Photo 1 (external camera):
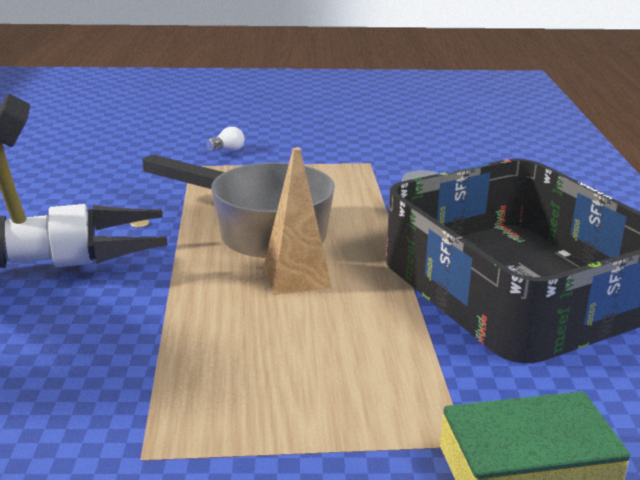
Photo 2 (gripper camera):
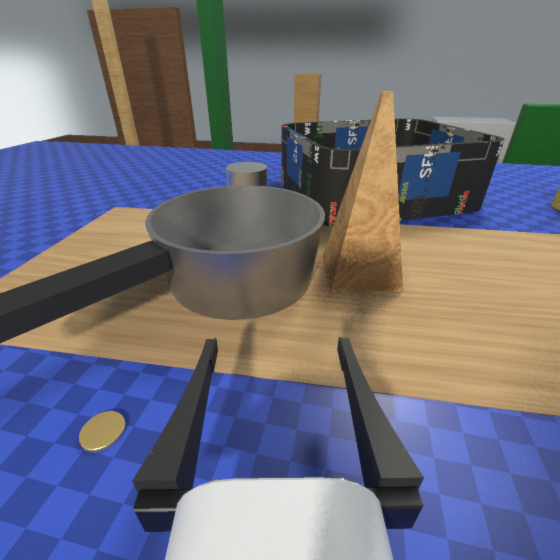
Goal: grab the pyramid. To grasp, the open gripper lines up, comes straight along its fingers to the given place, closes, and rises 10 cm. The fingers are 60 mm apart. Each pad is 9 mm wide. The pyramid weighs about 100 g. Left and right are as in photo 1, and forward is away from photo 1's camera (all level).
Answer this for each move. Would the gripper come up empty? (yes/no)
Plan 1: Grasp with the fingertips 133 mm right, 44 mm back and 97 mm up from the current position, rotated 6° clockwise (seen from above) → yes
